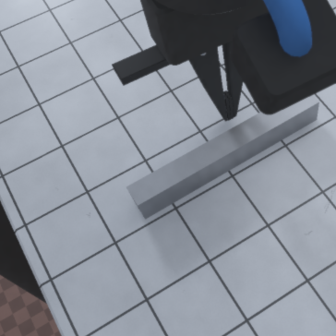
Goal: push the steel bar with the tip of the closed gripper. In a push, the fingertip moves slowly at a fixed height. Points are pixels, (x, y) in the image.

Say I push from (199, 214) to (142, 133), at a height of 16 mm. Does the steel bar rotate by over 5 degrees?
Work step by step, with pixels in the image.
In the image, it goes mostly up.
The center of mass is at (228, 151). Projected to the push's height, it's at (227, 147).
The push's line passes left of the center of mass.
Pushing up, left of the center of mass, turns it clockwise.
Answer: Yes
